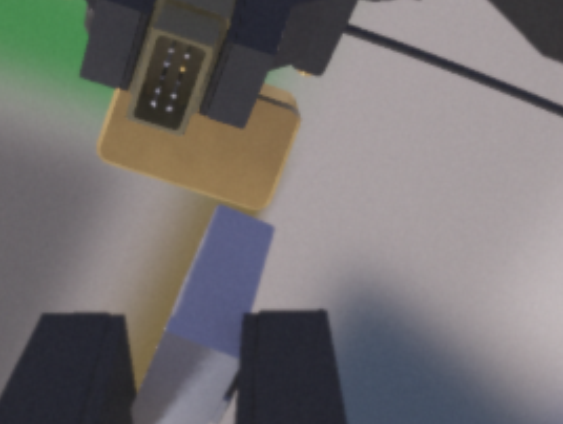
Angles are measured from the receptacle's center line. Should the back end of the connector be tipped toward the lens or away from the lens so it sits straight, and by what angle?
Toward the lens, 3°
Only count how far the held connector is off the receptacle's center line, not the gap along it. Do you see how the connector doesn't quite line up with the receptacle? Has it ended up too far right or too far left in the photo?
It's ended up too far right.
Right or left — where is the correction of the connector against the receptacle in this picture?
Left
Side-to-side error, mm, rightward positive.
15.7 mm
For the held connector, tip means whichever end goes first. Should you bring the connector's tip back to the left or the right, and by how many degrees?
The left, 7°
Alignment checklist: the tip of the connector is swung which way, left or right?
right
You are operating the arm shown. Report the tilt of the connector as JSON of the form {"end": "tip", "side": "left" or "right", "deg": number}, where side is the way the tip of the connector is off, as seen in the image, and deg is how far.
{"end": "tip", "side": "right", "deg": 7}
